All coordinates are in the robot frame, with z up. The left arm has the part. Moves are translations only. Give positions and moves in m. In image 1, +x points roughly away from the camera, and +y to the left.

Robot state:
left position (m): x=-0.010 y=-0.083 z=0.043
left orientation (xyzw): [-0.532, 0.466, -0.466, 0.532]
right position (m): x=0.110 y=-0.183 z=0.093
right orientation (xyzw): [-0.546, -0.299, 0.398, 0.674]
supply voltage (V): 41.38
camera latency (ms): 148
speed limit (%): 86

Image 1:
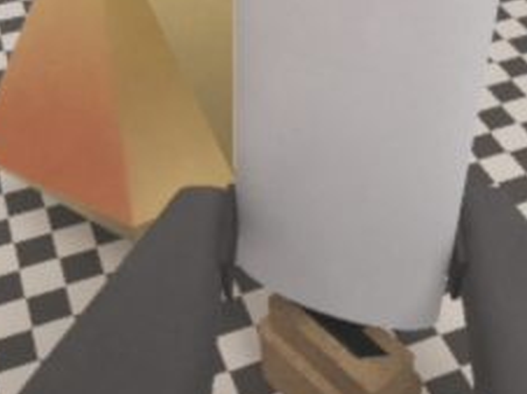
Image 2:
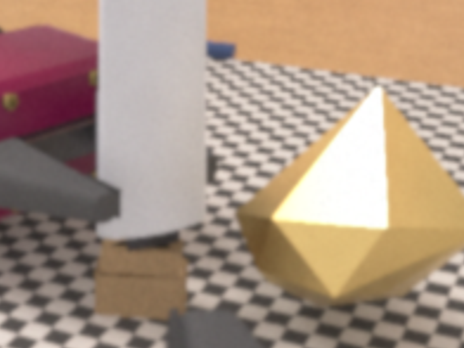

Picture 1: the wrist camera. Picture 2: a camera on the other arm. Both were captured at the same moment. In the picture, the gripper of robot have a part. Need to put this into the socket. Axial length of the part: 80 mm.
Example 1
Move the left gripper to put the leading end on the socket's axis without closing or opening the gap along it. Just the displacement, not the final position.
x=-0.003 y=-0.002 z=0.000
